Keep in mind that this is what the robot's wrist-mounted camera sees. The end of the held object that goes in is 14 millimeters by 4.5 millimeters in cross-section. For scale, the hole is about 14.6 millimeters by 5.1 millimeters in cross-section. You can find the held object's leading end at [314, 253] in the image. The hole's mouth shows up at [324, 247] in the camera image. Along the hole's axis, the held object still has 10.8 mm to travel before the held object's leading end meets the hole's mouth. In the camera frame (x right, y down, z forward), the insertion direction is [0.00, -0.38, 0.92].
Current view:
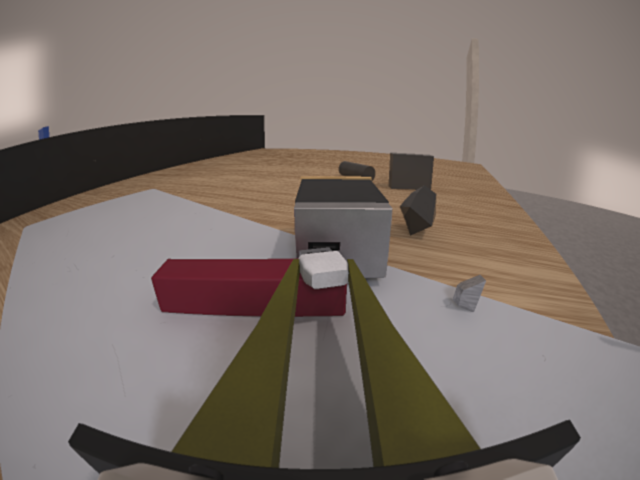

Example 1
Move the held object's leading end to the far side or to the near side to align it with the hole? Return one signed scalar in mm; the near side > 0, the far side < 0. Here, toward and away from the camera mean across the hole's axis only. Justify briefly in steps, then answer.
Tip at [314, 253], hole at [324, 247]
Gap along the axis ≈ 10.8 mm
Pushed straight in, it lands at [314, 244]
Its miss has a component of 3.9 px to the near side
Scale that way ≈ 1.86 px/mm
Offset = 3.9 / 1.86 = 2.1 mm
So: -2.1

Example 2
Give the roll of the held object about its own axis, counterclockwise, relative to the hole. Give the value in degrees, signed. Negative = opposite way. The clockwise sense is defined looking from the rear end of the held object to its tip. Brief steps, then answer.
Across its tip, its midline runs from [299, 254] to [329, 251]
Matched to the hole, that would run from [299, 254] to [329, 251]
So it's rolled about 0°
So: 0

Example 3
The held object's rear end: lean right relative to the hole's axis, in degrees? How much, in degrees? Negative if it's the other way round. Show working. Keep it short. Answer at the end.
Tip at [314, 253]
20 mm back along its center line: [326, 272]
If it were straight, that would be at [313, 274]
The difference has a component of 12.6 px right
At about 2.51 px/mm, that's 12.6 / 2.51 = 5.0 mm
Its rear end leans asin(5.0 / 20) = 14° that way, so its tip points left
So: 14

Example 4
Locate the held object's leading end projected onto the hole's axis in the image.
[324, 257]
